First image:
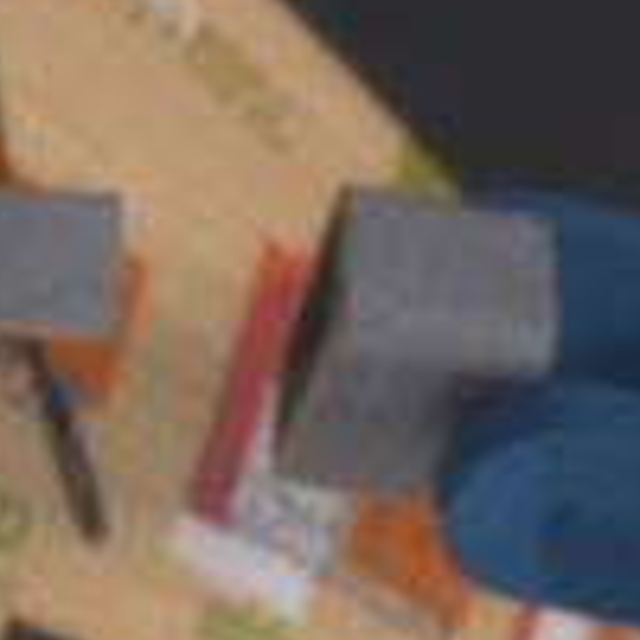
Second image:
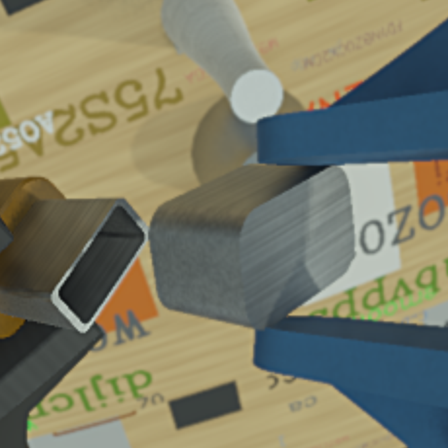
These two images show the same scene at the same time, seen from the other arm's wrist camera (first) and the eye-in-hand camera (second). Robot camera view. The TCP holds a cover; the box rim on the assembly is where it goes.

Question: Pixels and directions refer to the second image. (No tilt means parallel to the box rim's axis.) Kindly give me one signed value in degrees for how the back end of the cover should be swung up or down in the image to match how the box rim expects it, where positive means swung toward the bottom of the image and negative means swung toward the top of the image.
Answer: -3°
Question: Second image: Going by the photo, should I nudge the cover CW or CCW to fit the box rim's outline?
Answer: Nudge it 31° CCW.
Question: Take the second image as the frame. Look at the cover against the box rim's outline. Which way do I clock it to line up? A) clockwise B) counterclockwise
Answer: B
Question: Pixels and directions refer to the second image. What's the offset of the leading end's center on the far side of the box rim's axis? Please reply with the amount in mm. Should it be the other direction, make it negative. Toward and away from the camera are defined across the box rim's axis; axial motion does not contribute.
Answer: +6.9
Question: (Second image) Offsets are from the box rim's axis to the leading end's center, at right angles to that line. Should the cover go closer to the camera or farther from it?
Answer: Closer
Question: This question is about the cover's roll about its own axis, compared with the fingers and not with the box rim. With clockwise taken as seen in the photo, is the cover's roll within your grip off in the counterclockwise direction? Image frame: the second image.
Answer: Yes
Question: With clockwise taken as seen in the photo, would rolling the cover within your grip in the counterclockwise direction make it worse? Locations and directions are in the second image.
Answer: Yes
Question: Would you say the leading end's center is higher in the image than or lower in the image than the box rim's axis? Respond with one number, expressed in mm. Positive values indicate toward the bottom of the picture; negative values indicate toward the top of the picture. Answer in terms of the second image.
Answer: -4.7
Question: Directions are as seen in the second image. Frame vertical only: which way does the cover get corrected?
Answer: Toward the bottom
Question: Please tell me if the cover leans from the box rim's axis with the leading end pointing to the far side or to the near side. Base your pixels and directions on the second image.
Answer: Near side
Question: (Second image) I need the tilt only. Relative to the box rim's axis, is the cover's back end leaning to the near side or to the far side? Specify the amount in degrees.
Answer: 4° to the far side
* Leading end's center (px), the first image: (306, 337)
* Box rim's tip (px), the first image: (112, 273)
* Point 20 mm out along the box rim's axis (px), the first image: (405, 300)
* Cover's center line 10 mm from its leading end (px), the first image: (437, 361)
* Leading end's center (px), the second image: (213, 234)
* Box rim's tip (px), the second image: (103, 264)
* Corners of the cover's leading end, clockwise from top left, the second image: (141, 211), (258, 157), (272, 254), (158, 319)
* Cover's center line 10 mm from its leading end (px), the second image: (273, 241)
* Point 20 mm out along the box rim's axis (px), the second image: (202, 273)
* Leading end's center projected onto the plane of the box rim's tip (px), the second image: (142, 232)
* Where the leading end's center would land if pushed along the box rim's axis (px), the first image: (104, 319)
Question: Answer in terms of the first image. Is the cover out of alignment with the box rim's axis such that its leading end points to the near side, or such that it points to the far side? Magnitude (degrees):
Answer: 1° to the far side
